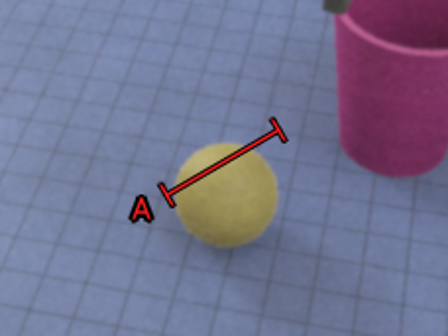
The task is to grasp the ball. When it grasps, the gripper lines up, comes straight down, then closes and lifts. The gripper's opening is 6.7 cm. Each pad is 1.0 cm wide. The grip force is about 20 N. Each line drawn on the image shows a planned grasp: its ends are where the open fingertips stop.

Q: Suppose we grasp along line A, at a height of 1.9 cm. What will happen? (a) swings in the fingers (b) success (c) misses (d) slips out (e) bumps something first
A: e
